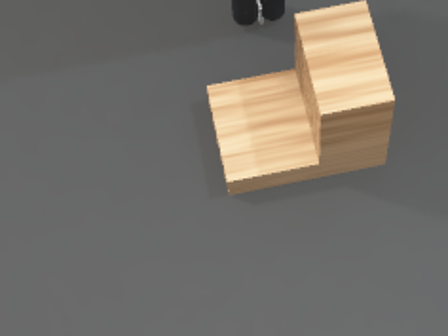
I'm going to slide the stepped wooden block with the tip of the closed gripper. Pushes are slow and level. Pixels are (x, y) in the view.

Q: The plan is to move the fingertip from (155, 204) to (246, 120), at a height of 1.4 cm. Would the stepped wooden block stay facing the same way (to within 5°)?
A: No.
